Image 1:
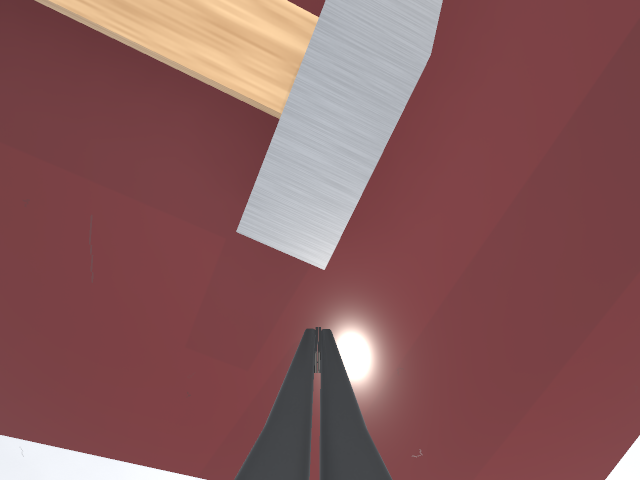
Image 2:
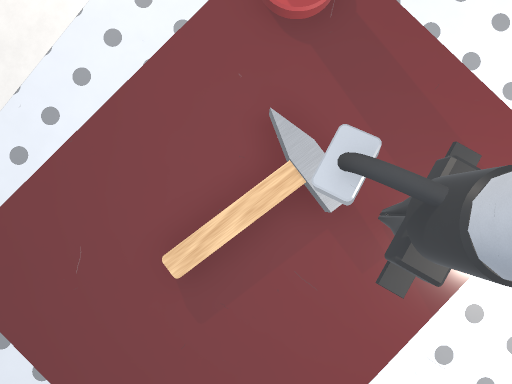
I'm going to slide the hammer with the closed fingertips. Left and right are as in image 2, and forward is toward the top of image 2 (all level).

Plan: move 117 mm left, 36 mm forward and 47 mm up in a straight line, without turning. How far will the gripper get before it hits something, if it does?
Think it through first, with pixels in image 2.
Path of the gripper's tip: [384, 216] to [277, 179]
Height above the table: 4 mm to 51 mm
After 45 mm, a finger hits the hammer at [351, 196].
Answer: About 45 mm
